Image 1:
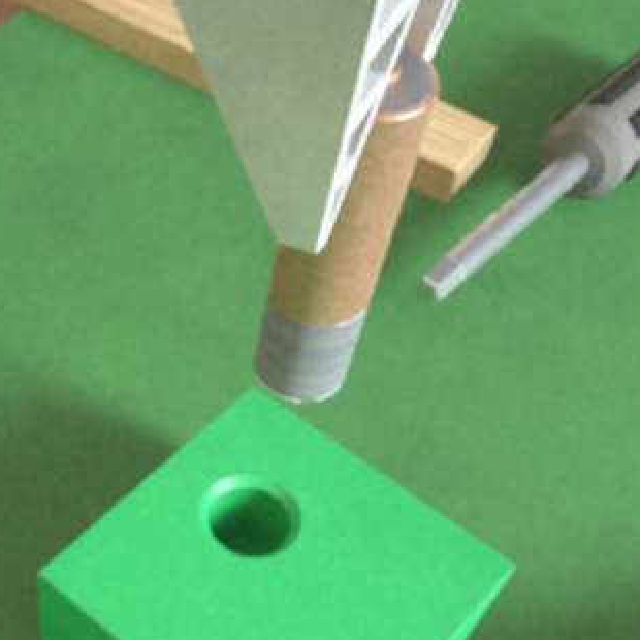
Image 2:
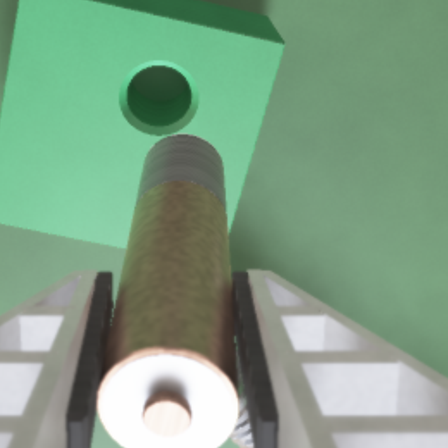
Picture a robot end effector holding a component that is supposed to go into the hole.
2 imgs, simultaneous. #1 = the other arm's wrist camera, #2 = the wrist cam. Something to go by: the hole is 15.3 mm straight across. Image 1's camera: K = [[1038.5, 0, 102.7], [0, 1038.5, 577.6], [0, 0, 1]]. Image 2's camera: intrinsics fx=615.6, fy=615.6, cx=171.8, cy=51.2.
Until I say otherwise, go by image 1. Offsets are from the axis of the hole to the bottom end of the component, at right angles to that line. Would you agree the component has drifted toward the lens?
No

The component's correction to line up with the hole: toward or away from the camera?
Toward

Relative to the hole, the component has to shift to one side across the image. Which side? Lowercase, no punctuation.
left

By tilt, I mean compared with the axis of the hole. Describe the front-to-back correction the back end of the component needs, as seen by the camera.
Leaning away from the camera
